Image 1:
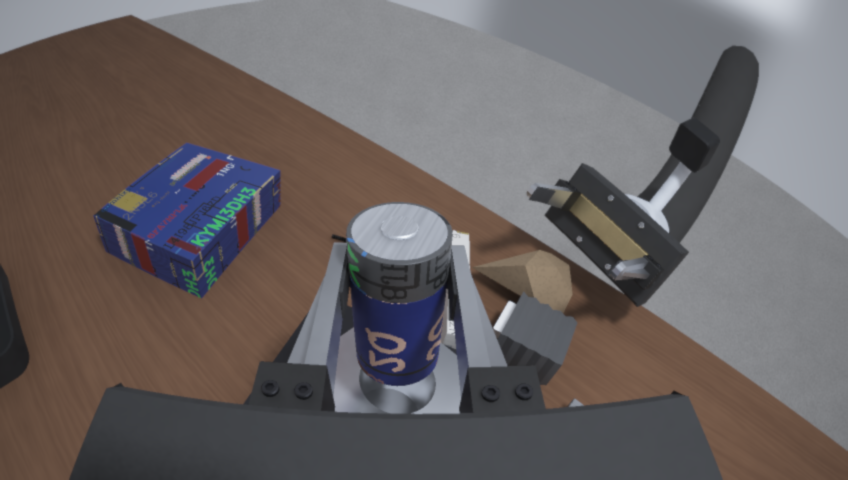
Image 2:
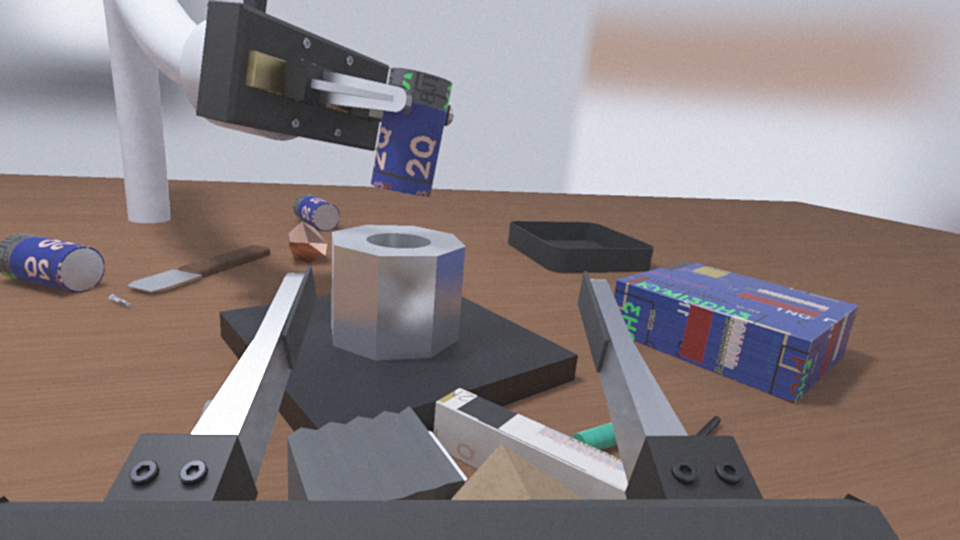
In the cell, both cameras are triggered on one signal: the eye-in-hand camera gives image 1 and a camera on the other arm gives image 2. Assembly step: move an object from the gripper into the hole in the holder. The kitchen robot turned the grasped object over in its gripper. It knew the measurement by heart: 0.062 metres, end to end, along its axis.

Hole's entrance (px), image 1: (397, 379)
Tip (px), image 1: (397, 353)
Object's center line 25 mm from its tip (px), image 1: (398, 310)
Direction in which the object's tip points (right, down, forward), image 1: [-0.05, 0.80, 0.60]
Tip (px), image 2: (400, 190)
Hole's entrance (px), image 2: (398, 240)
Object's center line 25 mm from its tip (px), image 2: (409, 144)
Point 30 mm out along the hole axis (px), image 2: (401, 185)
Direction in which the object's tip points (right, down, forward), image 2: [-0.21, 0.96, 0.19]
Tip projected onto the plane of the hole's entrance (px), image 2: (398, 238)
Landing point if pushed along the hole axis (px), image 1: (388, 385)

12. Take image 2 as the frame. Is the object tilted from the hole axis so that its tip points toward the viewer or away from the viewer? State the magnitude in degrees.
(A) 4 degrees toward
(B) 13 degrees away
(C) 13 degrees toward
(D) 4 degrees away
A

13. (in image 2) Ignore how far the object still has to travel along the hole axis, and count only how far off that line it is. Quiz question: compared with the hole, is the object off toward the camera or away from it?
Away from it

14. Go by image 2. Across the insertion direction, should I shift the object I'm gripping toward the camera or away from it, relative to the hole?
I should shift it toward the camera.

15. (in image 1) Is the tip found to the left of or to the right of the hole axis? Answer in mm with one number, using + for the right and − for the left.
-3.2

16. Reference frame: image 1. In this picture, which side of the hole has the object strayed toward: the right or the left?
It has strayed toward the left.
